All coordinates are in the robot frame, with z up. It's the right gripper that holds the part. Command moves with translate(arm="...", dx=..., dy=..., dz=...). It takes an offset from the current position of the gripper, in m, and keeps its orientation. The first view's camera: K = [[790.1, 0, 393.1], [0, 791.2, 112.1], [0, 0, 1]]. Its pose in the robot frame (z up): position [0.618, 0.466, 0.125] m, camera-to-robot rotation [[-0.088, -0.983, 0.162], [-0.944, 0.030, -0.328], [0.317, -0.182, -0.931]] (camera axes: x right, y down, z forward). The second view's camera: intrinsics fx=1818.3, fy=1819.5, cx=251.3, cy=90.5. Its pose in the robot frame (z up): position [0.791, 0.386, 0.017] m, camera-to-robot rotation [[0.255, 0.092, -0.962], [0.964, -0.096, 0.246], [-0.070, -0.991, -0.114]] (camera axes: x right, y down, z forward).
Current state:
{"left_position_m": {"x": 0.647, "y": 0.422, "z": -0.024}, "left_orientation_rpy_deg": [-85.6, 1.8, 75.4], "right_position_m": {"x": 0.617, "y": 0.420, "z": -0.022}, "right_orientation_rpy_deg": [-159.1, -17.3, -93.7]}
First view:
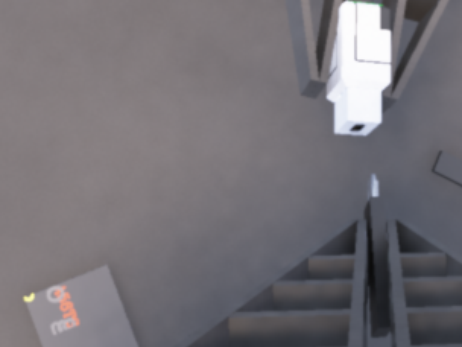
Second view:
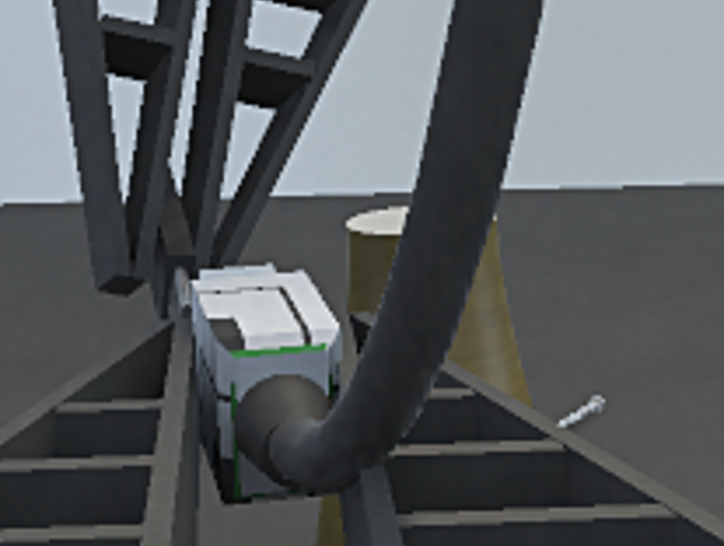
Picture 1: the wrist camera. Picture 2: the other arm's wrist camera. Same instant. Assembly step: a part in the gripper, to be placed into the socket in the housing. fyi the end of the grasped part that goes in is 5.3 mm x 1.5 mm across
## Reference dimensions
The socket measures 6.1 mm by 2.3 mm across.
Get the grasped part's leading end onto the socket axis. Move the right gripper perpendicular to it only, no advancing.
translate(arm="right", dx=0.001, dy=0.004, dz=0.002)
